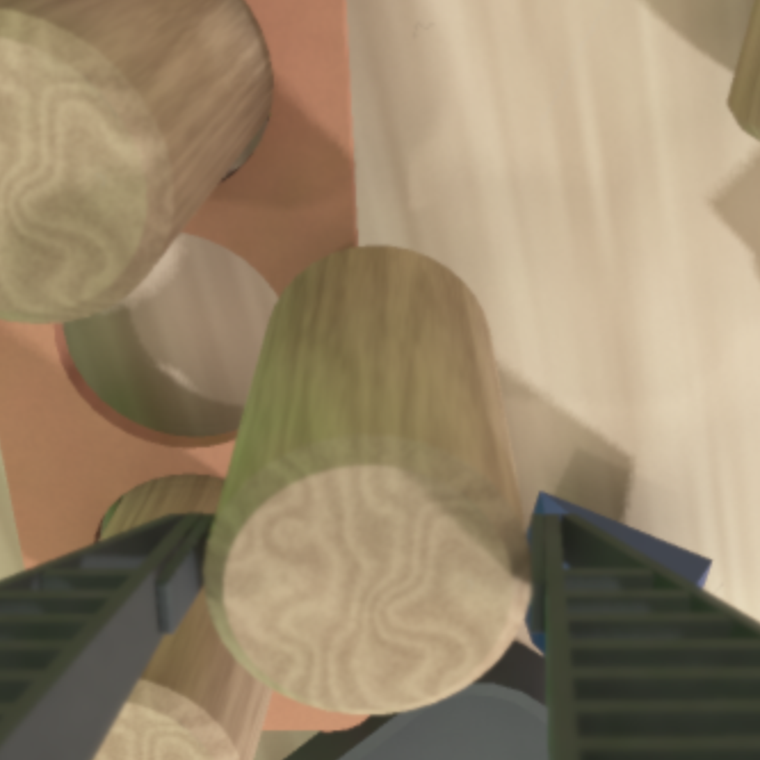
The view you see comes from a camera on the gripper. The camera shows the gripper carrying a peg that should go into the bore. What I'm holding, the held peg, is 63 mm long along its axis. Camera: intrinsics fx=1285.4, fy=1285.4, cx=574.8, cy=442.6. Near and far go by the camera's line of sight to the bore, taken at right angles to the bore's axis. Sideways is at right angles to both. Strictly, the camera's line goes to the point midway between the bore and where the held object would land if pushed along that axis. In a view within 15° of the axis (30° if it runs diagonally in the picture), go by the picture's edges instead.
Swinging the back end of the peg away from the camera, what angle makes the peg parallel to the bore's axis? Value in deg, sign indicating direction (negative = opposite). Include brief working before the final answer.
Tip at (380, 349)
50 mm back along its center line: (372, 527)
If it were straight, that would be at (326, 548)
The difference has a component of 36.3 px closer to the camera
At about 8.44 px/mm, that's 36.3 / 8.44 = 4.3 mm
Its back end leans asin(4.3 / 50) = 5° that way, so its tip points farther from the camera
Answer: +5

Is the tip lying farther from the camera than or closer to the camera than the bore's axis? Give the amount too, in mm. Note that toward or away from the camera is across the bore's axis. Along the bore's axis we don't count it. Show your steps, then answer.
Tip at (380, 349), bore at (175, 344)
Gap along the axis ≈ 4.0 mm
Pushed straight in, it lands at (383, 337)
Its miss has a component of 90.4 px closer to the camera
Scale that way ≈ 6.51 px/mm
Offset = 90.4 / 6.51 = 13.9 mm
Answer: Closer, 13.9 mm

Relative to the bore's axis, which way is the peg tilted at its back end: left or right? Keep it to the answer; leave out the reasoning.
Right
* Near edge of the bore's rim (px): (216, 243)
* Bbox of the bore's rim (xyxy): [54, 231, 294, 447]
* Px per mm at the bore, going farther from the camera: 6.4
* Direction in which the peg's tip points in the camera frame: [-0.12, -0.42, 0.90]
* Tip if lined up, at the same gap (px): (167, 355)
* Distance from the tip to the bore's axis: 28.7 mm
